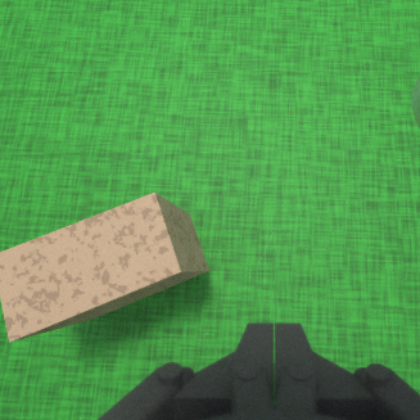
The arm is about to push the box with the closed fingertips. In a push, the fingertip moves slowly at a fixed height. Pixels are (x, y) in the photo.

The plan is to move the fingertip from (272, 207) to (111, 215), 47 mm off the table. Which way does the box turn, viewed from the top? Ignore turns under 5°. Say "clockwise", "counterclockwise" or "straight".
counterclockwise
